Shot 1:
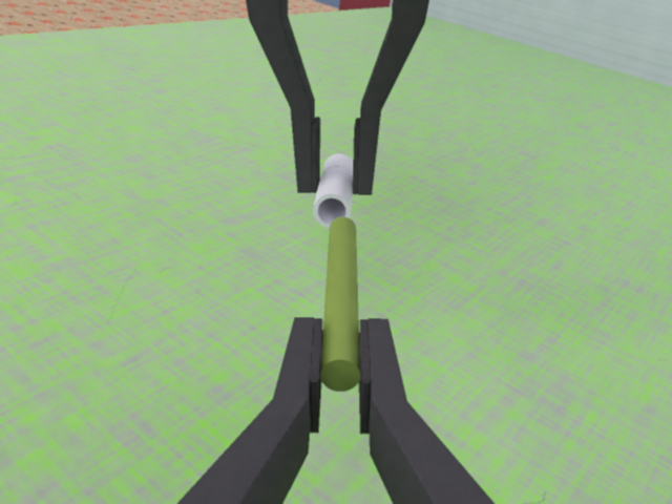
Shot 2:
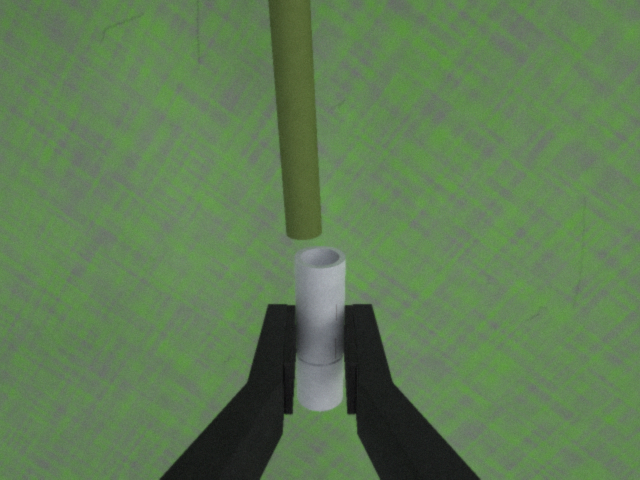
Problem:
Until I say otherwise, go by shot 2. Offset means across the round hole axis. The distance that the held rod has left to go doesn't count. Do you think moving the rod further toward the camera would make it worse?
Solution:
No
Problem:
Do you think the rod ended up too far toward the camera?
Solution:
No
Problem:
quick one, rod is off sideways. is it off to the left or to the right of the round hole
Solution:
to the left
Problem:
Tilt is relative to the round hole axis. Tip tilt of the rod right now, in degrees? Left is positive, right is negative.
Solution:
-3°
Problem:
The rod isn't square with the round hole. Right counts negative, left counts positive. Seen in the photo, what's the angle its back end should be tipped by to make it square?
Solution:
-3°
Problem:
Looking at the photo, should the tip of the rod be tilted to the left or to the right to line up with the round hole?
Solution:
To the left.
